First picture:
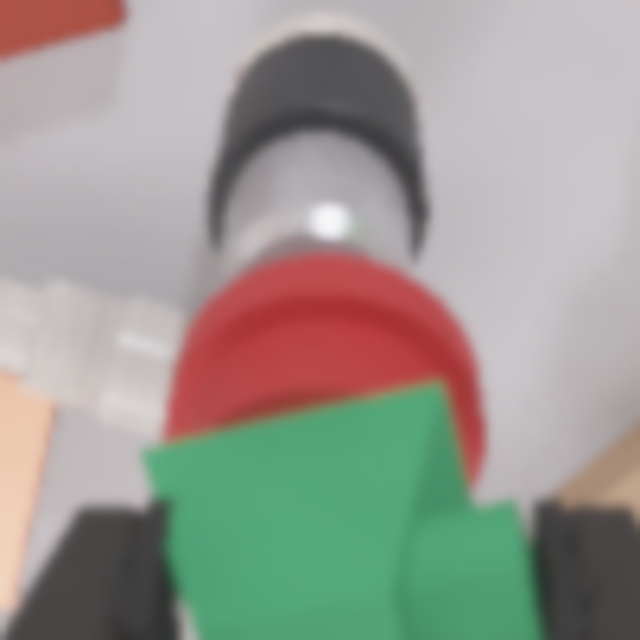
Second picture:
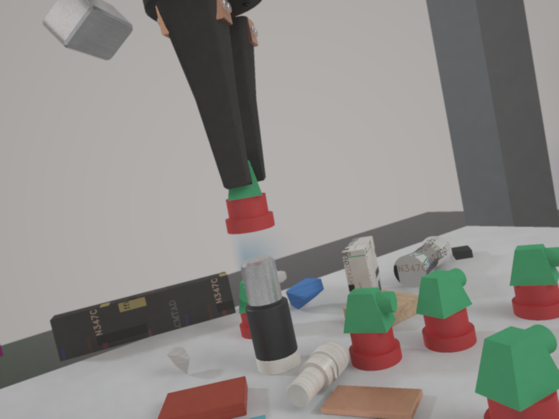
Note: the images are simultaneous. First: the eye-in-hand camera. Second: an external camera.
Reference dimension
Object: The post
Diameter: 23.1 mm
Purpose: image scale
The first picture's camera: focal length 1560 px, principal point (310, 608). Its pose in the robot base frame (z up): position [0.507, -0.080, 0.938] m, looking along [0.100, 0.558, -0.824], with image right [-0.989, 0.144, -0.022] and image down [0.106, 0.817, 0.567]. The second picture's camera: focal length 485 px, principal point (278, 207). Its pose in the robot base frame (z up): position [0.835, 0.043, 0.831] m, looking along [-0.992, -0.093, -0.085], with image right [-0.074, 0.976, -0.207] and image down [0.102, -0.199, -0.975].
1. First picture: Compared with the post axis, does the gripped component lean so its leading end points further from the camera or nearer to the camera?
nearer

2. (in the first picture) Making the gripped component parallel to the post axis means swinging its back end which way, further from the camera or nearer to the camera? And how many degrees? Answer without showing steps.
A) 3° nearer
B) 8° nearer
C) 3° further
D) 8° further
A

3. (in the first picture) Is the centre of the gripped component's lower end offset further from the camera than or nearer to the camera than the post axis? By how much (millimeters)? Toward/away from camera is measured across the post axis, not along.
further, 0.3 mm

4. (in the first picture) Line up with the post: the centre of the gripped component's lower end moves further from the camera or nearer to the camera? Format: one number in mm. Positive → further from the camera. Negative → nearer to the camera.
-0.3

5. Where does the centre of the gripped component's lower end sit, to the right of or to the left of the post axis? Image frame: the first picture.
right

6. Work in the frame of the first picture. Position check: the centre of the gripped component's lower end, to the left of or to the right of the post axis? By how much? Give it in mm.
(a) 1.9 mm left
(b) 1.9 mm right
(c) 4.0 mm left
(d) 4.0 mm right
b

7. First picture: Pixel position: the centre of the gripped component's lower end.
(326, 397)

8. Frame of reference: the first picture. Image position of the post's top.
(312, 312)

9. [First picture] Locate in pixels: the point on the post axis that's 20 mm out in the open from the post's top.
(308, 392)

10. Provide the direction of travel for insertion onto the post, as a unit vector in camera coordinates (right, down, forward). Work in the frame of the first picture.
[0.02, -0.57, 0.82]

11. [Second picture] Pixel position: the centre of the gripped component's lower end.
(251, 228)

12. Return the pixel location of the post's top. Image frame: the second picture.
(256, 259)

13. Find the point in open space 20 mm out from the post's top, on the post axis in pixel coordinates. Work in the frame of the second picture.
(250, 230)

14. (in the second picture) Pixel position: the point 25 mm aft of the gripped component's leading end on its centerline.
(244, 191)

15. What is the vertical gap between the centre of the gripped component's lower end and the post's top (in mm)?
20.5 mm

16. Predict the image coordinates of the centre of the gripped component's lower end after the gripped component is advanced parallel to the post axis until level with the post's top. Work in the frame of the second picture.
(257, 258)

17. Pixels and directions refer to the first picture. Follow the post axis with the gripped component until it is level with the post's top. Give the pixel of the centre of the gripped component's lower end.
(329, 315)

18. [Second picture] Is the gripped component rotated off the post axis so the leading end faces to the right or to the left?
left
